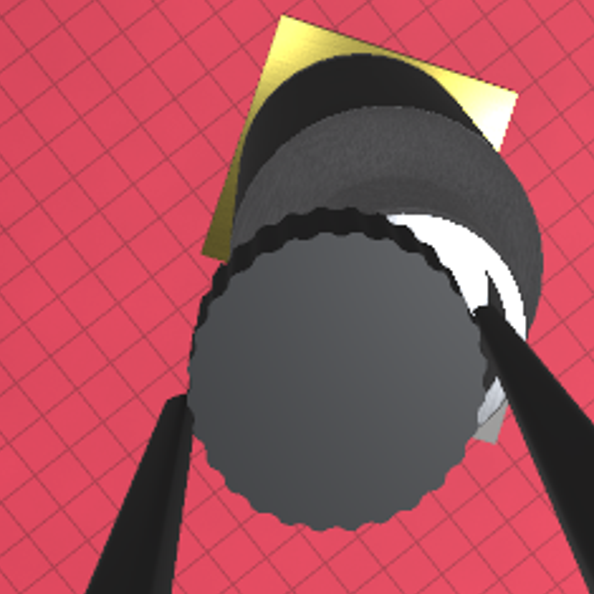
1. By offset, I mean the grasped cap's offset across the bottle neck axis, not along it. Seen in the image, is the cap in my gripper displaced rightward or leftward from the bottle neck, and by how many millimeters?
Leftward, 15.8 mm
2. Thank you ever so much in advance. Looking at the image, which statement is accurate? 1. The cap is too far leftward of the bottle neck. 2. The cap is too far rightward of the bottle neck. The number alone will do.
1
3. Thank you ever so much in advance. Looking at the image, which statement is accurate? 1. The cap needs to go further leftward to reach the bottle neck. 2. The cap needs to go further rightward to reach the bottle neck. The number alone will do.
2
